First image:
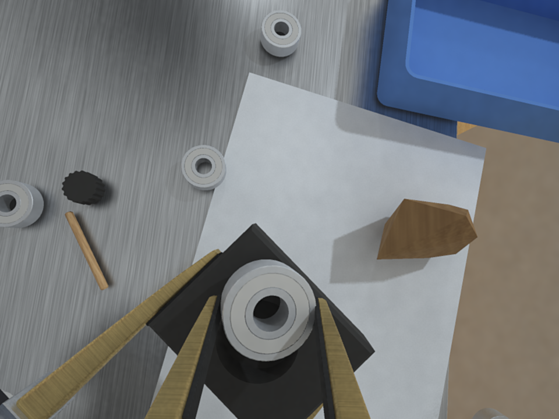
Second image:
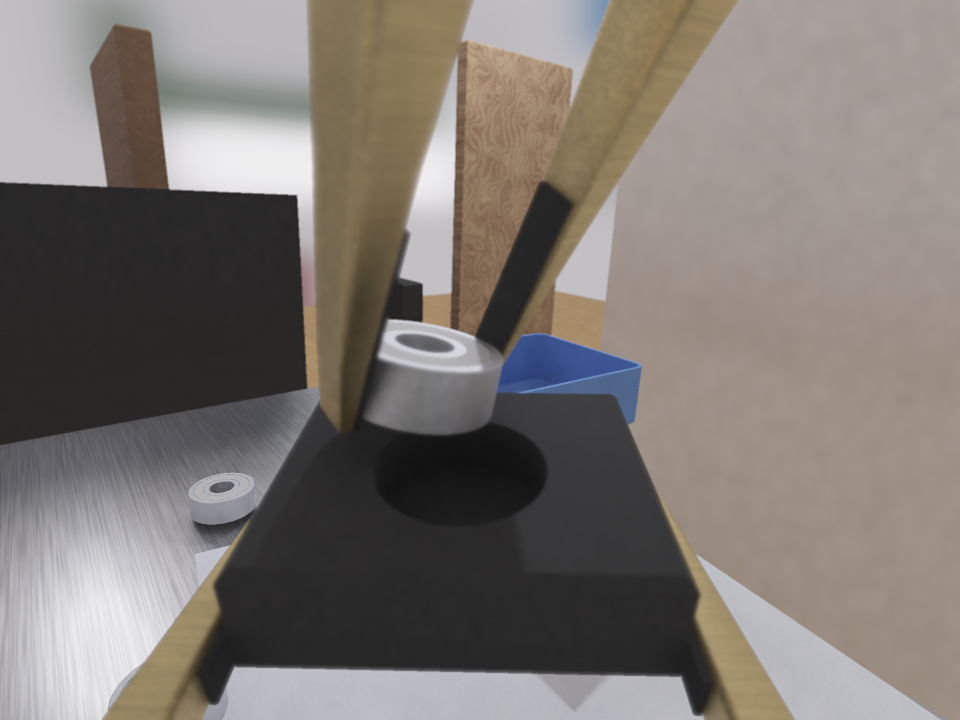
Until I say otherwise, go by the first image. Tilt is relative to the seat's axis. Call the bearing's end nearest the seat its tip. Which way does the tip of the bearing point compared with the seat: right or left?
Left
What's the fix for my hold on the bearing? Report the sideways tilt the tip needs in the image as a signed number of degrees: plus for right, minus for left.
14°
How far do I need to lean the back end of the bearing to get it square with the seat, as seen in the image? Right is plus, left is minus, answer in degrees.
-14°
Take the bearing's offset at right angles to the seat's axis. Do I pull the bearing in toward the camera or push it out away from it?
Push it out away from the camera, 16 mm.
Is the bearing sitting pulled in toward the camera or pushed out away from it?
Pulled in toward the camera, 16 mm.
